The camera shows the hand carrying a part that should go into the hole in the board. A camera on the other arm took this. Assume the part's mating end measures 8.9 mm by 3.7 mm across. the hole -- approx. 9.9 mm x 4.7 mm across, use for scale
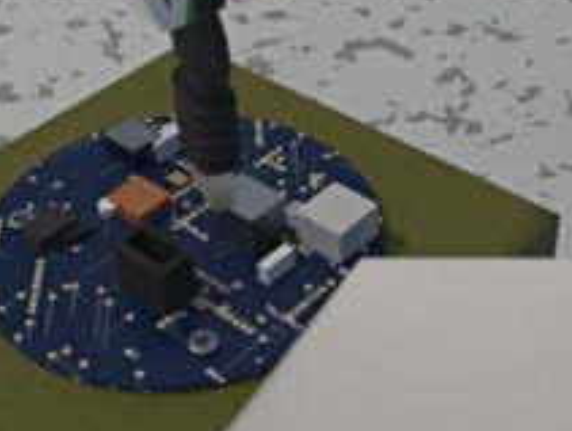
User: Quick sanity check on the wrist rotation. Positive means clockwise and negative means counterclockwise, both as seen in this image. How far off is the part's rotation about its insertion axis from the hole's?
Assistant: 24°
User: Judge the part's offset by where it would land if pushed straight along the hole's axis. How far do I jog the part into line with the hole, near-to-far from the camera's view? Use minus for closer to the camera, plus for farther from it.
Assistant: +8.1 mm
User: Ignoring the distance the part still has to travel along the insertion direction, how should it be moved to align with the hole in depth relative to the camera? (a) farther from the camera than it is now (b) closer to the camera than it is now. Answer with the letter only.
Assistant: a
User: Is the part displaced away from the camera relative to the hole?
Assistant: No
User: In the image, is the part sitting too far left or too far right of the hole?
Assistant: Right
